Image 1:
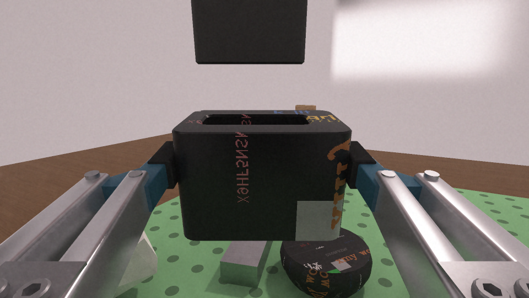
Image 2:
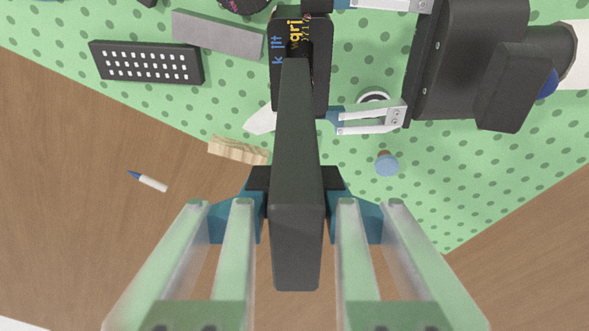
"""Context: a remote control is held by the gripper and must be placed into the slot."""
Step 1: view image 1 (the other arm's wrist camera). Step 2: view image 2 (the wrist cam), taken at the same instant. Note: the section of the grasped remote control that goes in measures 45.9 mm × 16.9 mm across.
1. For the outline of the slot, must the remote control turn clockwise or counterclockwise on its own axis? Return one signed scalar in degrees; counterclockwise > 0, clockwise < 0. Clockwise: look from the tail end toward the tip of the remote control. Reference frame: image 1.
0
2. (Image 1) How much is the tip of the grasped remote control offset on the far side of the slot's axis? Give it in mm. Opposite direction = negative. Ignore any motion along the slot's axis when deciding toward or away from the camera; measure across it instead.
3.2
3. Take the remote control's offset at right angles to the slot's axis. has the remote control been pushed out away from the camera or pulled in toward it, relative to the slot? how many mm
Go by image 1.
pushed out away from the camera, 3.2 mm
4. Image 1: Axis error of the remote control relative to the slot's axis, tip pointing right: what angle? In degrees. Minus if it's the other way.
0
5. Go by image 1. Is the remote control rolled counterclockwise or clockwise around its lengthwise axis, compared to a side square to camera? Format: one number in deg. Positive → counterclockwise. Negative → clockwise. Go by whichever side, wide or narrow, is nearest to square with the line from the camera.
-2
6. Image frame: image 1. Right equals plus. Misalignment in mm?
-2.0 mm
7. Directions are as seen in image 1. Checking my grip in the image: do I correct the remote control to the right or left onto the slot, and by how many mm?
Right, 2.0 mm
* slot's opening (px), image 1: (255, 119)
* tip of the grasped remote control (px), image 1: (250, 63)
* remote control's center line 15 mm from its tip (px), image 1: (250, 26)
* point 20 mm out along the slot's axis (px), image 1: (255, 74)
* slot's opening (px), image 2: (299, 75)
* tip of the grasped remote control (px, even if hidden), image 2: (295, 91)
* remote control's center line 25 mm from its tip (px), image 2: (295, 108)
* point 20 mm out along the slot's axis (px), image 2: (299, 86)
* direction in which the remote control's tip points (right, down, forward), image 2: [0.01, -0.61, 0.79]
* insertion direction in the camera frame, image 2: [0.01, -0.61, 0.79]
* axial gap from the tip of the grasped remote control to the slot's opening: 24.2 mm
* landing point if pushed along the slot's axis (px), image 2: (295, 78)
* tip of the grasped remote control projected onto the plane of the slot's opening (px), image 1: (251, 117)
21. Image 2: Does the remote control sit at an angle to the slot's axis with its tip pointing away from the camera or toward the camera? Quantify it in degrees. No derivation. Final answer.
0 degrees
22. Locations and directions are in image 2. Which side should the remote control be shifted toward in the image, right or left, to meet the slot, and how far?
Right, 3.2 mm
